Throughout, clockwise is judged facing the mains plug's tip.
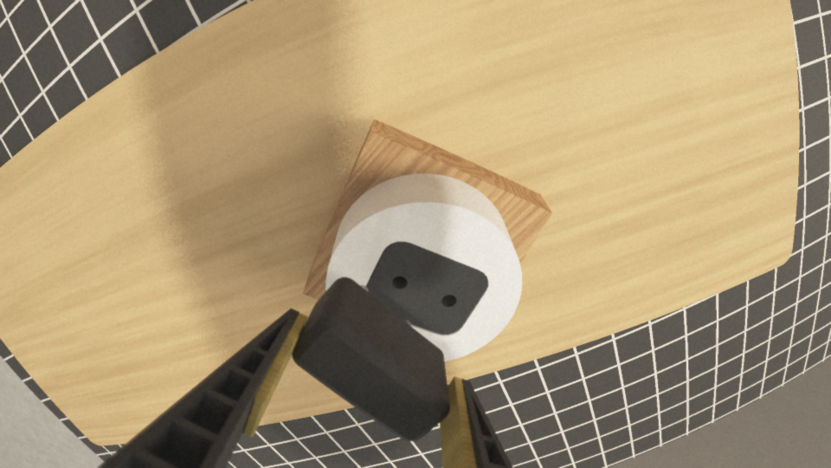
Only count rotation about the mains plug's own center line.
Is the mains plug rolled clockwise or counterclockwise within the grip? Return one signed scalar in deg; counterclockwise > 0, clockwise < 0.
17
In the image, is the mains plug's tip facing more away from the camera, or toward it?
Away
